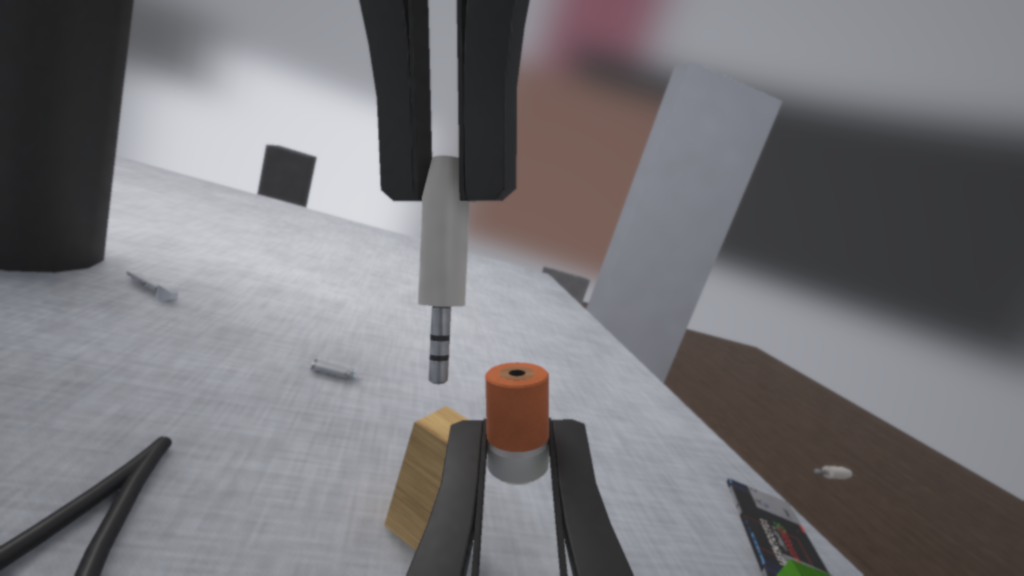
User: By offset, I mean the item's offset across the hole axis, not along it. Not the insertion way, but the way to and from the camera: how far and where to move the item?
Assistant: 17.5 mm farther from the camera
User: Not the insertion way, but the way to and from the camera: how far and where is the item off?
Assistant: 17.5 mm too close to the camera
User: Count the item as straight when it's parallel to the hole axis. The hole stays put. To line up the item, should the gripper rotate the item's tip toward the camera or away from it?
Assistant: Rotate the tip 9.0° away from the camera.
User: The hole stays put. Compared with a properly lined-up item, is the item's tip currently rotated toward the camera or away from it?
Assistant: The tip is rotated 9.0° toward the camera.
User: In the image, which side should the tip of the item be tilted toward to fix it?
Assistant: Right
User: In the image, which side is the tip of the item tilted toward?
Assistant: Left
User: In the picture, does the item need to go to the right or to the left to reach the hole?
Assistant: It needs to go to the right.
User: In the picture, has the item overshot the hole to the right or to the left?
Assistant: It has overshot to the left.
